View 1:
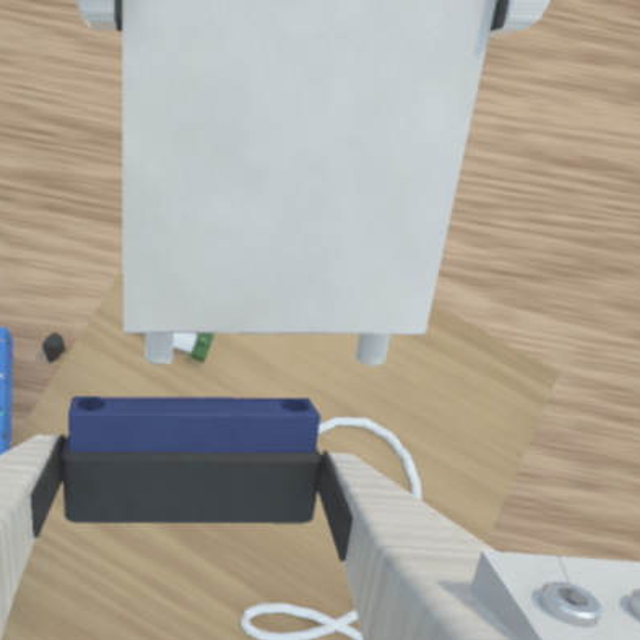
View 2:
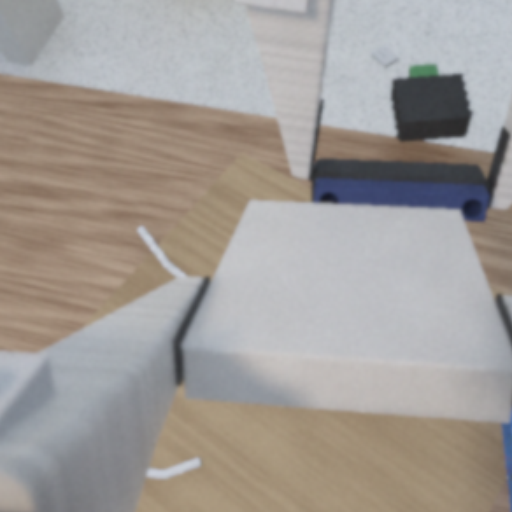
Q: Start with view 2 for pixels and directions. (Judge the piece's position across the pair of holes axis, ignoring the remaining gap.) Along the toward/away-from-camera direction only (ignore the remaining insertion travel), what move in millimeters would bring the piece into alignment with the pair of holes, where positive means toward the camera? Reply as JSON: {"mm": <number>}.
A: {"mm": -1.8}
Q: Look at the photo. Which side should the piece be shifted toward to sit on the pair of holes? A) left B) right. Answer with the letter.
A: B
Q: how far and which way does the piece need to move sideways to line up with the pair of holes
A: 12.5 mm right
